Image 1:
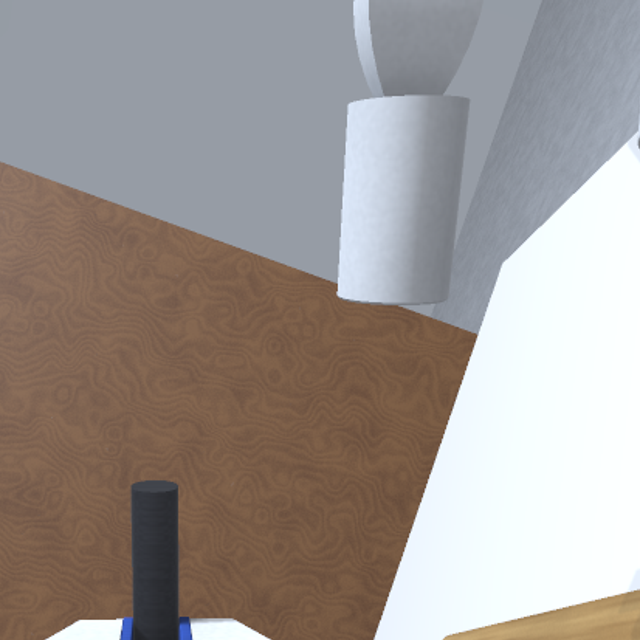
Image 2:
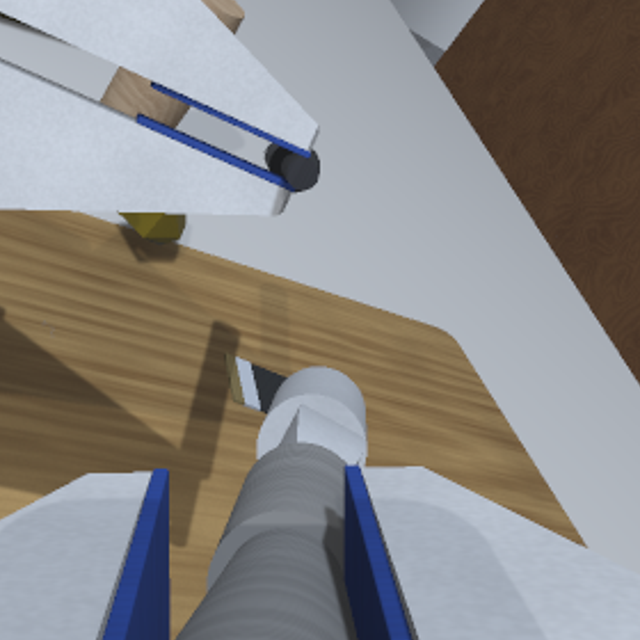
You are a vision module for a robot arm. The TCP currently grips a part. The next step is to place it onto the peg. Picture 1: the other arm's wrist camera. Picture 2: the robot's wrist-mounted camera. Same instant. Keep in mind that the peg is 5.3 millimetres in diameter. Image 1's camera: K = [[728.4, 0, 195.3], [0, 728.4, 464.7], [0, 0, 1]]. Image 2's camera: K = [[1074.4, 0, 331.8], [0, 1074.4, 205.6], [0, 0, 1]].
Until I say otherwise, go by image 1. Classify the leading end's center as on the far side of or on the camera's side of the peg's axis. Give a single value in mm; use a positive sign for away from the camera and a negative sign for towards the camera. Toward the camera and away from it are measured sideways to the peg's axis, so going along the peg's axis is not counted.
+20
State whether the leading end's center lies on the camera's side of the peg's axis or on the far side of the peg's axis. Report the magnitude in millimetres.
20 mm to the far side
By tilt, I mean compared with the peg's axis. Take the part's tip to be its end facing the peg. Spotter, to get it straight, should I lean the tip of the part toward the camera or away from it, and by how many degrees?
Toward the camera, 7°
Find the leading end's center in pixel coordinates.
(391, 298)
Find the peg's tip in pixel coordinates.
(154, 486)
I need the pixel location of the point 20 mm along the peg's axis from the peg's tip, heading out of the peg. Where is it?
(152, 299)
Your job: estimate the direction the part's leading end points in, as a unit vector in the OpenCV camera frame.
[0.01, 0.94, 0.34]
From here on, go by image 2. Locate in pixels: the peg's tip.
(302, 174)
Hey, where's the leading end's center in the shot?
(318, 413)
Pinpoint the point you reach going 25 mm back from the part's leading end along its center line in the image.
(310, 454)
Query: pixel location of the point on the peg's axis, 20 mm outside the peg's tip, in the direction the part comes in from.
(309, 180)
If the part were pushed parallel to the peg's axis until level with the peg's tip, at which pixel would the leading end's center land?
(311, 381)
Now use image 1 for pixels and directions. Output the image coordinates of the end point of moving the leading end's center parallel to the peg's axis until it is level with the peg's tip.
(381, 454)
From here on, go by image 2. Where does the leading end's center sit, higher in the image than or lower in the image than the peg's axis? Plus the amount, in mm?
34 mm lower
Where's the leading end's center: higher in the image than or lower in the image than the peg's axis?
Lower
